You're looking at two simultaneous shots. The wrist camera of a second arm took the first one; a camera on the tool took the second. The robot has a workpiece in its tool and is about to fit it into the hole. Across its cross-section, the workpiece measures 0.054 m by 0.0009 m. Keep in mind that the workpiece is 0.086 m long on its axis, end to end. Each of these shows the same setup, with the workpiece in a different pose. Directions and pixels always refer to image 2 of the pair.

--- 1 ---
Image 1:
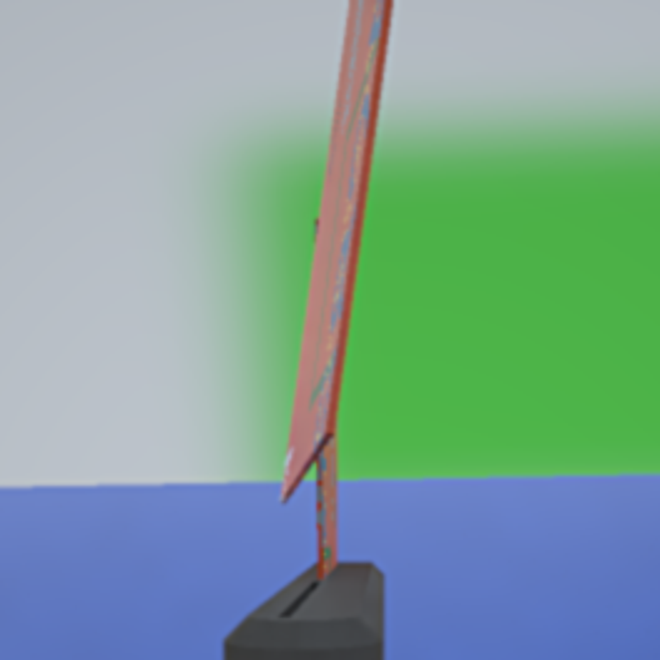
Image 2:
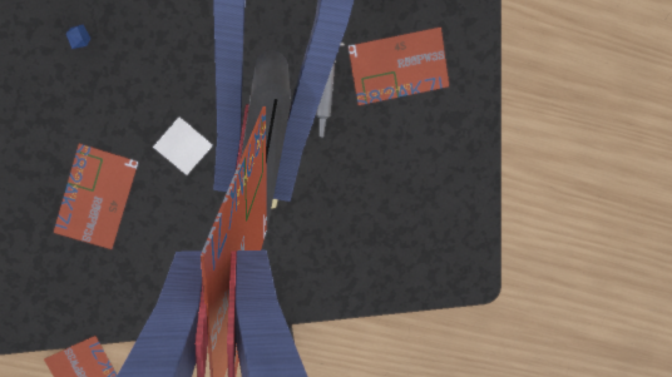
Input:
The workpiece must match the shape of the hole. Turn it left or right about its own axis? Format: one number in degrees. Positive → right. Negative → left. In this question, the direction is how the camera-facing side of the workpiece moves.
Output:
9
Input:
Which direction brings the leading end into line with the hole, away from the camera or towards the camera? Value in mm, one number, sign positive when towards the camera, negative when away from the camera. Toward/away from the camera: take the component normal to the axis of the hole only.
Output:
-2.7
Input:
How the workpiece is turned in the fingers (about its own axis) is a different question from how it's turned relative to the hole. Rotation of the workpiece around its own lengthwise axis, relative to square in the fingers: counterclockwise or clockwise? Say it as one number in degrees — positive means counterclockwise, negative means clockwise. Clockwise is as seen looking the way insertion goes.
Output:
1
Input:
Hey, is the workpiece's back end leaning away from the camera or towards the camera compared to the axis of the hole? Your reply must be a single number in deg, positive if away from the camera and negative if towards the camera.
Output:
7
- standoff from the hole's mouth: 13.9 mm

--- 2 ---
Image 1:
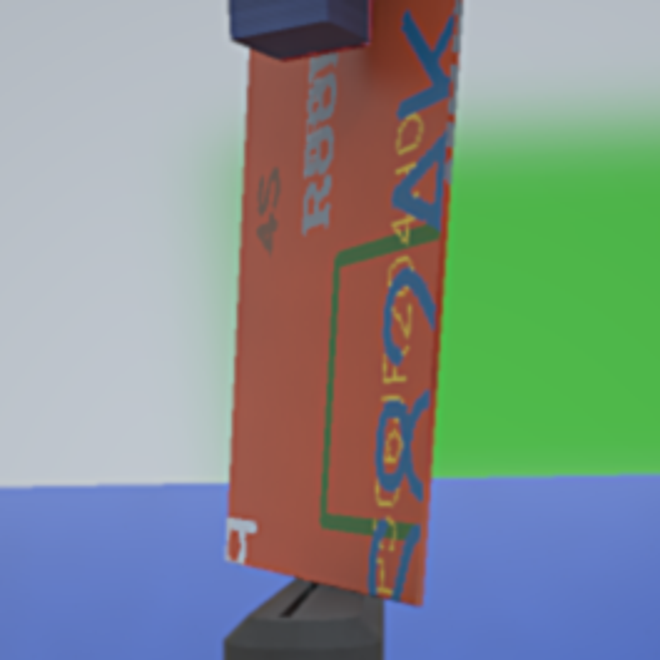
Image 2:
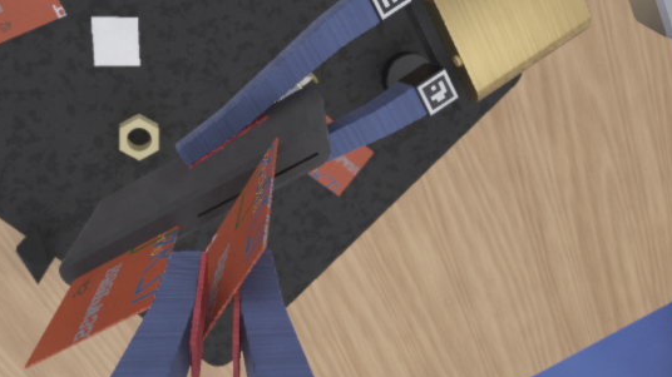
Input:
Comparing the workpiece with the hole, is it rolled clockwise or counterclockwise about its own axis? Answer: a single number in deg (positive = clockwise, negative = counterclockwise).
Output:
-29
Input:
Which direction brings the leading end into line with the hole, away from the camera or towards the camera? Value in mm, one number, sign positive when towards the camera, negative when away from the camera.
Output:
4.0
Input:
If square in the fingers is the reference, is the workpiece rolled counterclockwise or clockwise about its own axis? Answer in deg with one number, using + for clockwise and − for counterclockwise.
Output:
30
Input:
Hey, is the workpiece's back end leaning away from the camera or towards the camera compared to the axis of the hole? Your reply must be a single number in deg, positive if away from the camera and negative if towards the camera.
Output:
-4
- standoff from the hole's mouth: 1.5 mm

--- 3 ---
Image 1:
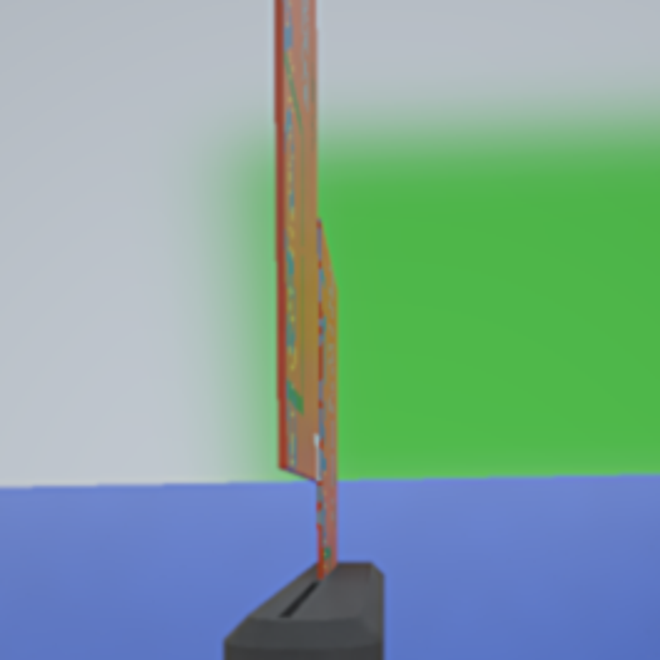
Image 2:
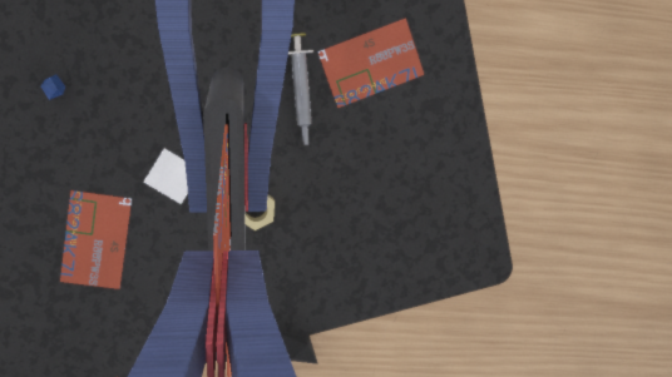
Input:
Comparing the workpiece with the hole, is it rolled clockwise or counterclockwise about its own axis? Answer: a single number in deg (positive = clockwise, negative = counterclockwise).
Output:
0
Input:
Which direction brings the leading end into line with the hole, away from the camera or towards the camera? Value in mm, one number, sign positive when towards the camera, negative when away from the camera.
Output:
0.0
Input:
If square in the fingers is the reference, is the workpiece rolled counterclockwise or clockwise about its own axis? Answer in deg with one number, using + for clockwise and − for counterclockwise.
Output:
0
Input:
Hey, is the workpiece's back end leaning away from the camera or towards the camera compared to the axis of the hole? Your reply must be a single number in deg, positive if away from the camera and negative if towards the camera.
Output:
0
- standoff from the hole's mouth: 13.9 mm
